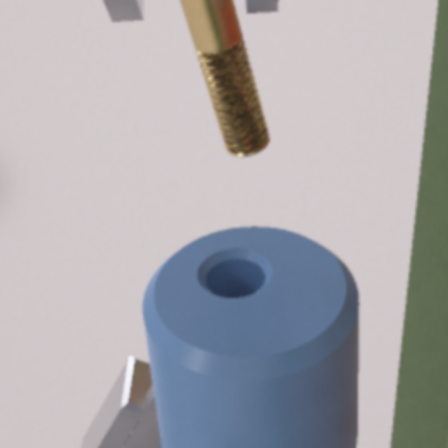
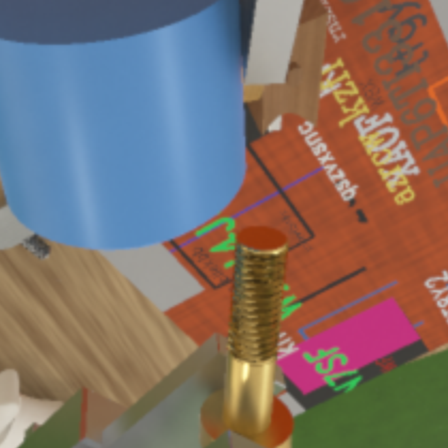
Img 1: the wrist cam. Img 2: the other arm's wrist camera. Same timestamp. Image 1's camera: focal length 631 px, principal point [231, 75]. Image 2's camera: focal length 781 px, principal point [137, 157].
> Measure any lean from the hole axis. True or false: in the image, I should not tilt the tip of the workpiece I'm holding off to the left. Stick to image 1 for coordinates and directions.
False

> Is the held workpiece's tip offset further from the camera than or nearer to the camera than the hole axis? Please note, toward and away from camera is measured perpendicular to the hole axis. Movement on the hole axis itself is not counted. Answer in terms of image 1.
further

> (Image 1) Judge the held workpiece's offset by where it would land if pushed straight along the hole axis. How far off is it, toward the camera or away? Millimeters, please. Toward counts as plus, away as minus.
-19.5 mm

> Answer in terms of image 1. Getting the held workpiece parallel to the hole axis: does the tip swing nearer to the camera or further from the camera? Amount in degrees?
nearer, 7 deg

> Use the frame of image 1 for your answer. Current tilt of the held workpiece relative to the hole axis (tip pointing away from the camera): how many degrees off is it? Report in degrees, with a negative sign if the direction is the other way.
7
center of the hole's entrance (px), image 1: [234, 271]
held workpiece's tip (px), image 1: [248, 144]
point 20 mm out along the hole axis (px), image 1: [227, 181]
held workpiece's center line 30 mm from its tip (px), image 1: [211, 16]
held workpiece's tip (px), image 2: [262, 237]
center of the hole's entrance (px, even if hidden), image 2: [145, 187]
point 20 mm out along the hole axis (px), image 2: [157, 275]
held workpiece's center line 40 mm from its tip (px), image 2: [247, 409]
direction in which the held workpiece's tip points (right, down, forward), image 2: [0.01, -0.91, -0.41]
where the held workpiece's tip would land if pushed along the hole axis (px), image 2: [259, 161]
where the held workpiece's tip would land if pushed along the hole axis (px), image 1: [252, 212]

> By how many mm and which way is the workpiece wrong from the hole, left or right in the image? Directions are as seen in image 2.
19.4 mm right

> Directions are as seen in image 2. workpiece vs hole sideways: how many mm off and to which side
19.4 mm, right
